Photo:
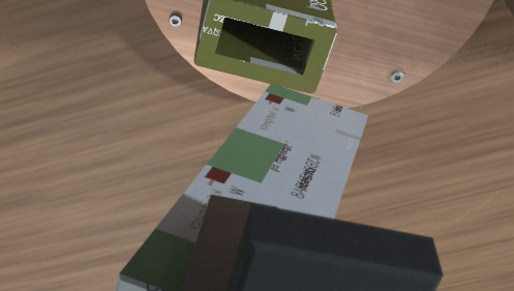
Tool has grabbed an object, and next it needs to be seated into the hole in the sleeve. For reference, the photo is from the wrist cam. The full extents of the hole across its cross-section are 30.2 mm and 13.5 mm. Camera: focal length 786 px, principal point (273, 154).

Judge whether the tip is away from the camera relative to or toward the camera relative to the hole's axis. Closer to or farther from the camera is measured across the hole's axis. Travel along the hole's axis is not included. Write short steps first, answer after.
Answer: Tip at (313, 118), hole at (264, 46)
Gap along the axis ≈ 36.9 mm
Pushed straight in, it lands at (307, 59)
Its miss has a component of 15.6 px away from the camera
Scale that way ≈ 2.75 px/mm
Offset = 15.6 / 2.75 = 5.7 mm
Answer: Away

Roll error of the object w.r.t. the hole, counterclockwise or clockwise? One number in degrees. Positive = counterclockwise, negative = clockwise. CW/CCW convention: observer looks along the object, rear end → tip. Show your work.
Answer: Across its tip, its midline runs from (268, 103) to (359, 133)
Matched to the hole, that would run from (268, 101) to (359, 135)
So it's rolled about 2° counterclockwise
Answer: 2

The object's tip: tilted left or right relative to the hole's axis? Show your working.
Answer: Tip at (313, 118)
50 mm back along its center line: (278, 184)
If it were straight, that would be at (325, 228)
The difference has a component of 44.6 px left
At about 4.25 px/mm, that's 44.6 / 4.25 = 10.5 mm
Its rear end leans asin(10.5 / 50) = 12° that way, so its tip points right
Answer: Right

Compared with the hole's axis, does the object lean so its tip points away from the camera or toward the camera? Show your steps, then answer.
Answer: Tip at (313, 118)
50 mm back along its center line: (278, 184)
If it were straight, that would be at (325, 228)
The difference has a component of 39.3 px toward the camera
At about 3.36 px/mm, that's 39.3 / 3.36 = 11.7 mm
Its rear end leans asin(11.7 / 50) = 14° that way, so its tip points away from the camera
Answer: Away

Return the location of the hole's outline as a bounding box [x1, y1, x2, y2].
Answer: [214, 16, 315, 75]

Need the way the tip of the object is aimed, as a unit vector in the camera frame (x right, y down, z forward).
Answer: [0.21, -0.35, 0.91]

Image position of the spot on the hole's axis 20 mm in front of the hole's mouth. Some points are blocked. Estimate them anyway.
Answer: (265, 76)

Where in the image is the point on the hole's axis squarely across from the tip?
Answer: (265, 104)
